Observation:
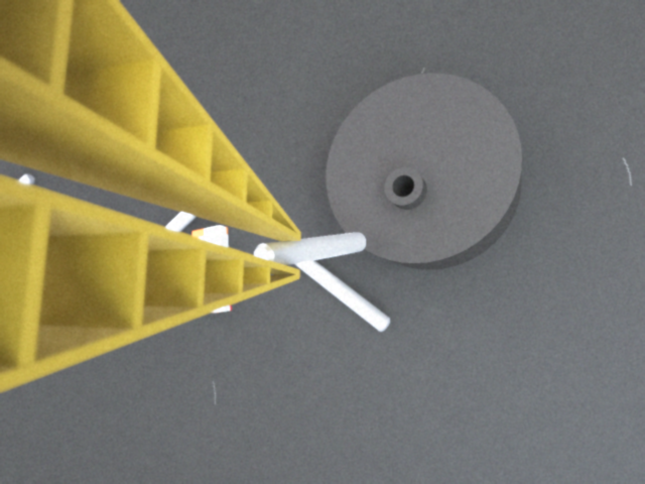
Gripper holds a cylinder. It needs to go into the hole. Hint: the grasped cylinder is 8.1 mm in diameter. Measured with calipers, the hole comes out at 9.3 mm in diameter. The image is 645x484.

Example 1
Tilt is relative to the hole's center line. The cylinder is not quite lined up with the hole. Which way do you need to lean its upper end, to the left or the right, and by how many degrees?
To the right, 12°

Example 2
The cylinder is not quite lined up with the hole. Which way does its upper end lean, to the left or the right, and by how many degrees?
To the left, 12°

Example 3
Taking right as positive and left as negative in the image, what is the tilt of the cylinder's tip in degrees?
12°

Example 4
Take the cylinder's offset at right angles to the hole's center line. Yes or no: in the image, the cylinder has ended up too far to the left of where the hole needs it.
Yes

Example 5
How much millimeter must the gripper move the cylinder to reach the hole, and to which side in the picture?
19.3 mm to the right

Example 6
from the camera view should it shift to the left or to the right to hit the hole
to the right

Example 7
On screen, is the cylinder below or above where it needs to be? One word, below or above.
below

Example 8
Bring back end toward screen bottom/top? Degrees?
Toward screen top, 12°

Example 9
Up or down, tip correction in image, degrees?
Down 12°
